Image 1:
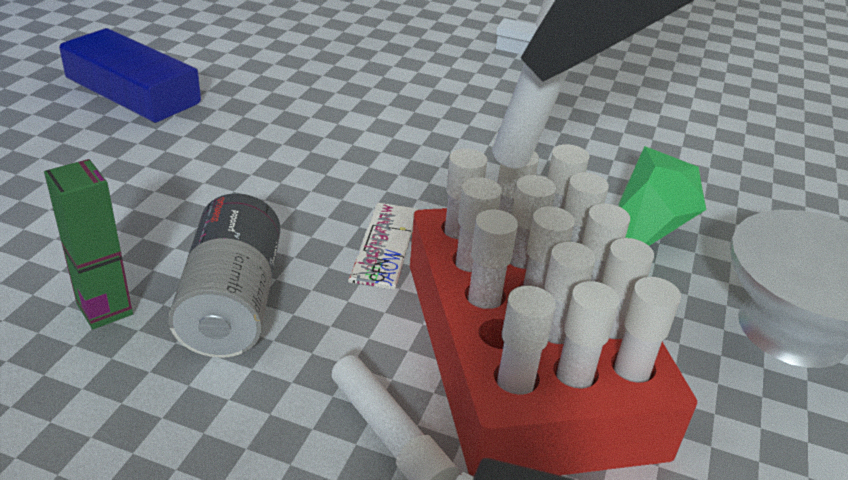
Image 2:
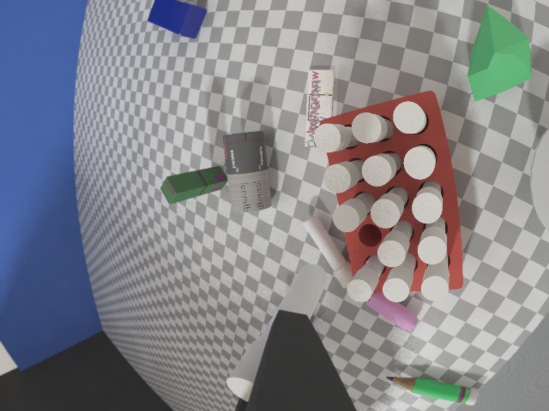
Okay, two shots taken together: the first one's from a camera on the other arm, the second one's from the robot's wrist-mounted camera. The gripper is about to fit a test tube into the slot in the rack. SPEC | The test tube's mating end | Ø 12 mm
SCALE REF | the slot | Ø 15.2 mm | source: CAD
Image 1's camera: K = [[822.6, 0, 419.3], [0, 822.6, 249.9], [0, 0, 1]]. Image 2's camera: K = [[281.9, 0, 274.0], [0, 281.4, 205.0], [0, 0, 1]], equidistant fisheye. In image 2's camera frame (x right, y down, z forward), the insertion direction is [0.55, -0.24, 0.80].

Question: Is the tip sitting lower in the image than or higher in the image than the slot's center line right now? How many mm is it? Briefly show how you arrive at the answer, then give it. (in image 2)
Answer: Tip at x=314, y=274, slot at x=369, y=235
Gap along the axis ≈ 68.0 mm
Pushed straight in, it lands at x=361, y=226
Its miss has a component of 7.5 px toward the top of the picture
Scale that way ≈ 1.5 px/mm
Offset = 7.5 / 1.5 = 5.0 mm
=> 5.0 mm higher
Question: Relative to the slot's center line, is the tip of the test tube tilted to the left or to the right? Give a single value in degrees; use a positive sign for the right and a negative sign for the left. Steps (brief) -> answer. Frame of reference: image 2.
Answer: Tip at x=314, y=274
50 mm back along its center line: x=263, y=368
If it were straight, that would be at x=236, y=344
The difference has a component of 26.7 px to the right
At about 3.05 px/mm, that's 26.7 / 3.05 = 8.8 mm
Its rear end leans asin(8.8 / 50) = 10° that way, so its tip points to the left
=> -10
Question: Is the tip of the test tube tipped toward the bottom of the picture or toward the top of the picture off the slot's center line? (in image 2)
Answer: Up
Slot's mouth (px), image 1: x=500, y=333
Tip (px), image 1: x=510, y=156
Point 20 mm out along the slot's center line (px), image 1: x=507, y=289
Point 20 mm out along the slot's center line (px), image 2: x=360, y=247
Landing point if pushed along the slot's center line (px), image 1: x=483, y=321
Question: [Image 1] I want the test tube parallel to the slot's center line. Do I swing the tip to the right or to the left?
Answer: Right
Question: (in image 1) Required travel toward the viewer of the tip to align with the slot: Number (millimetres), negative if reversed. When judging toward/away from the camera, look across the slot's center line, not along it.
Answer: 4.6
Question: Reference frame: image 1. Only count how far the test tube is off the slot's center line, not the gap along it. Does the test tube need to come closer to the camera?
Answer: Yes.
